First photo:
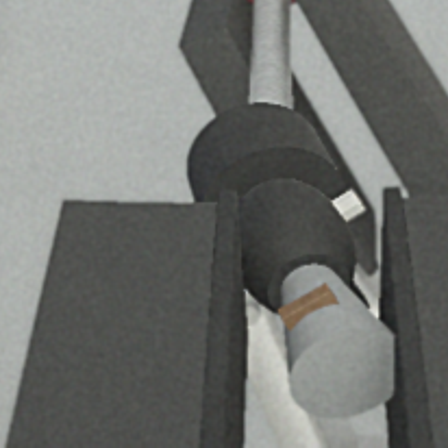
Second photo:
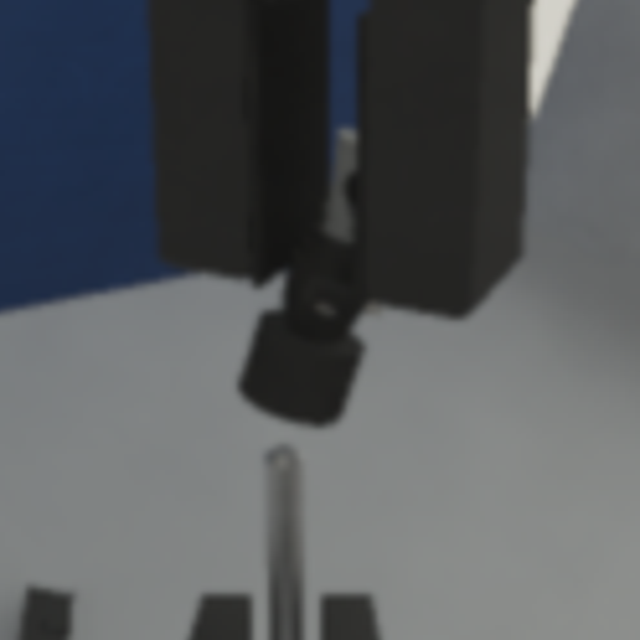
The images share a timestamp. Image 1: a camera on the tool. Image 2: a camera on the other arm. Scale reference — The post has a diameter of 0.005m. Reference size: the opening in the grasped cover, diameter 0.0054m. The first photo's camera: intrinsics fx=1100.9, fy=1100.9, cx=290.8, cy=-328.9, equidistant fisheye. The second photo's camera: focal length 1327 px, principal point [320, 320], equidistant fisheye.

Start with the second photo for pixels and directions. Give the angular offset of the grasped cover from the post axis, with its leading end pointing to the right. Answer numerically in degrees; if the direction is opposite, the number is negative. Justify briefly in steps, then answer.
Leading end at [289, 402]
20 mm back along its center line: [335, 262]
If it were straight, that would be at [287, 259]
The difference has a component of 47.9 px to the right
At about 7.95 px/mm, that's 47.9 / 7.95 = 6.0 mm
Its tail end leans asin(6.0 / 20) = 17° that way, so its leading end points to the left
Final answer: -17

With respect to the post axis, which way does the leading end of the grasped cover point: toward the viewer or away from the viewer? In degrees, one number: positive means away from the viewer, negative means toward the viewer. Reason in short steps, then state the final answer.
If it were straight, the grasped cover would be seen about 63° from end-on
It's seen about 69° from end-on
Its tail end leans 69 - 63 = 6° away from the viewer, so its leading end points toward the viewer
Final answer: -6

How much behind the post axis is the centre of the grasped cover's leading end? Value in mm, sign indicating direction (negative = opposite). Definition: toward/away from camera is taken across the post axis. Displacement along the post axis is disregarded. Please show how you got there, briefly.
The second photo: leading end at [289, 402], post at [283, 450]
The first photo: leading end at [253, 161], post at [269, 164]
Let g be the gap along the axis, d the offset away from the second photo's camera, and s the offset to the right in the second photo
s ≈ 0.8 mm
In the second photo it looks 6.3 mm out along the axis: 0.87 g + 0.49 d = 6.3
In the first photo it looks -0.2 mm out along the axis: 0.67 g - 0.64 d - 0.37 s = -0.2
Solving: g = 4.6 mm, d = 4.7 mm
Final answer: 4.7
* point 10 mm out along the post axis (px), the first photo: [268, 227]
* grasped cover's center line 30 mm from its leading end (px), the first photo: [328, 330]
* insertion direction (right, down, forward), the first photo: [0.00, -0.29, 0.96]
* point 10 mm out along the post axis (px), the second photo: [282, 381]
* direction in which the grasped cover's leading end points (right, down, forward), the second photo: [-0.30, 0.91, 0.30]
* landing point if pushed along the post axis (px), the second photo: [289, 433]
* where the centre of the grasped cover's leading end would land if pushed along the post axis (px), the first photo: [254, 133]

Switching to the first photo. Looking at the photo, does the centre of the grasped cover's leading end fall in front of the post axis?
yes
